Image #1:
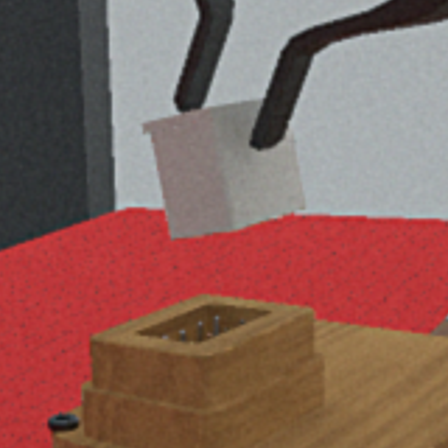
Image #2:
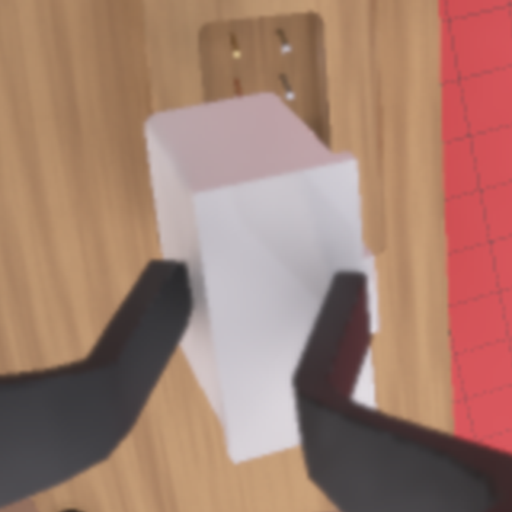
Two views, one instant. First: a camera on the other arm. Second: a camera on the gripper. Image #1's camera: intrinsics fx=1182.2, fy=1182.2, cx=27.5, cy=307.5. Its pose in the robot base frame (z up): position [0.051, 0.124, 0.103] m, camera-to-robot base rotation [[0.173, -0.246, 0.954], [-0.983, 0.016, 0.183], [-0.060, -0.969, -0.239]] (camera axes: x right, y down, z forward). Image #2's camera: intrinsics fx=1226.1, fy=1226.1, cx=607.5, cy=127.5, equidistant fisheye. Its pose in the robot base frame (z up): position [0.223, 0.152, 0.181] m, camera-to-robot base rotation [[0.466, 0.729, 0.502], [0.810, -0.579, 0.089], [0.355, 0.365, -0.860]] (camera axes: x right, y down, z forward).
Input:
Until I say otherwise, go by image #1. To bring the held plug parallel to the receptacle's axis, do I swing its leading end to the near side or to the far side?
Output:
Far side

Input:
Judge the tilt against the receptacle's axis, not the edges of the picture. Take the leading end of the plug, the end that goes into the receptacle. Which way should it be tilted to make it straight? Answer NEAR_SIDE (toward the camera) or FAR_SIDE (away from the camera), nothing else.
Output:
FAR_SIDE

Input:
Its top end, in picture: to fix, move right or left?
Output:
right

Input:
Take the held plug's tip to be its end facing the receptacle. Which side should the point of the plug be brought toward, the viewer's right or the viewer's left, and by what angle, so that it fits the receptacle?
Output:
The viewer's left, 9°

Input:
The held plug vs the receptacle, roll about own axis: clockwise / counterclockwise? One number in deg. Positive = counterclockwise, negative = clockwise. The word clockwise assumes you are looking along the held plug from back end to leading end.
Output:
0

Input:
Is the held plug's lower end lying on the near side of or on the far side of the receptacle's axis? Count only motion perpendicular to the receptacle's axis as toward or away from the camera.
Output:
Near side

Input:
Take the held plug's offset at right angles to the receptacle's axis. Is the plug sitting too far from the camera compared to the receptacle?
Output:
No

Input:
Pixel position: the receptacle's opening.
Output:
(204, 322)

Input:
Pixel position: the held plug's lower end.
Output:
(240, 224)

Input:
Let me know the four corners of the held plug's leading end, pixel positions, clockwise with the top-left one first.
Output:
(168, 241), (245, 217), (309, 207), (234, 231)

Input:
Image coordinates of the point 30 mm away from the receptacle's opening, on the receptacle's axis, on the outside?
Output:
(200, 168)

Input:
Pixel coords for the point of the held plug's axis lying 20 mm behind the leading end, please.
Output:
(220, 118)

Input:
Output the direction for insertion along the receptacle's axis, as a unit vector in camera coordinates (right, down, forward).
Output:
[0.06, 0.97, 0.24]

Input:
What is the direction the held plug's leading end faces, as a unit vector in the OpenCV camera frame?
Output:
[0.20, 0.97, 0.10]

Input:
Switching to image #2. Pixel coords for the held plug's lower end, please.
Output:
(224, 220)

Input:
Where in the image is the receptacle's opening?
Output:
(268, 126)

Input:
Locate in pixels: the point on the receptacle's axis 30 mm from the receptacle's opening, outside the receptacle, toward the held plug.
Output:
(302, 237)

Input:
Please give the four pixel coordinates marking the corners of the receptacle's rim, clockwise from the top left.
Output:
(196, 23), (323, 10), (337, 221), (219, 236)

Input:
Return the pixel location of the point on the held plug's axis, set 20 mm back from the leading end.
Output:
(283, 307)

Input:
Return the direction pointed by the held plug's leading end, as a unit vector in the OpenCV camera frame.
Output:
[-0.53, -0.34, 0.78]

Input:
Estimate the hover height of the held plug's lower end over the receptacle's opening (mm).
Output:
19.4 mm

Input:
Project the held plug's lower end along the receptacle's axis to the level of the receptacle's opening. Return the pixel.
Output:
(212, 150)

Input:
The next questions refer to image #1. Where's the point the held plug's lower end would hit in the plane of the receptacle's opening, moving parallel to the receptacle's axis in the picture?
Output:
(242, 324)
